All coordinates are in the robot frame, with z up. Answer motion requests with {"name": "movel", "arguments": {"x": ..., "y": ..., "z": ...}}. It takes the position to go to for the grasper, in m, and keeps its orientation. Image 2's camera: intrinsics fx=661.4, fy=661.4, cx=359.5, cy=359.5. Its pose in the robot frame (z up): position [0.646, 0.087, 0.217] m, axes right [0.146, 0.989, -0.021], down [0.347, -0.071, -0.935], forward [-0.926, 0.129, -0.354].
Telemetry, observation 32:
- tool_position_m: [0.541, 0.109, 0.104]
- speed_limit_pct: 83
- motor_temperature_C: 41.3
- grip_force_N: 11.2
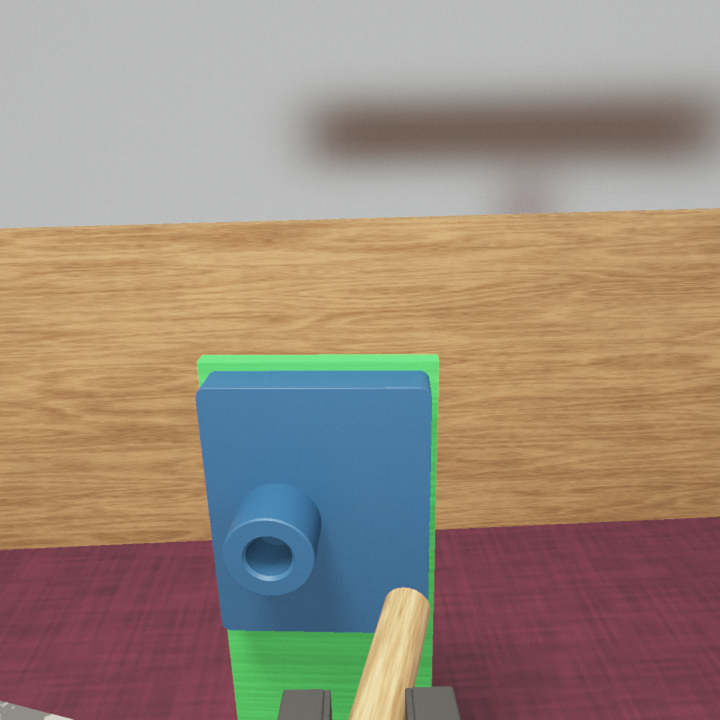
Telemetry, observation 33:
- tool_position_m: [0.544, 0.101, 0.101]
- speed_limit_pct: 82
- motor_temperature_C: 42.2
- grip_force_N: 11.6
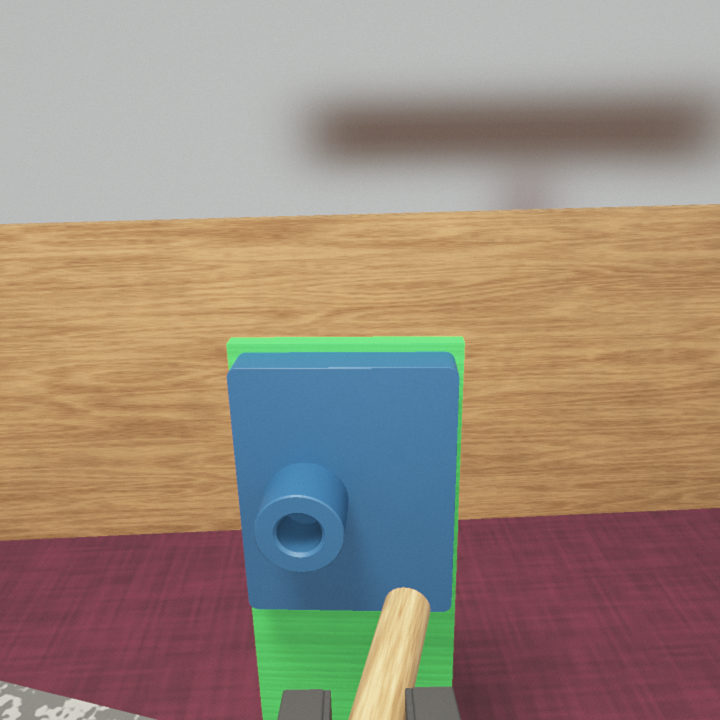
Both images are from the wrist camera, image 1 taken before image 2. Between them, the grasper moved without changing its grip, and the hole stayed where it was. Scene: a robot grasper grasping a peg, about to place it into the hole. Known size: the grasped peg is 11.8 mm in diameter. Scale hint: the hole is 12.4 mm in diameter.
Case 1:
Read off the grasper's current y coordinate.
0.101

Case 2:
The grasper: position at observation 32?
[0.541, 0.109, 0.104]

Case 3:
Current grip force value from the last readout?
11.6 N

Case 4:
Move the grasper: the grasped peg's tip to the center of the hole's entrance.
{"name": "movel", "arguments": {"x": 0.528, "y": 0.075, "z": 0.113}}
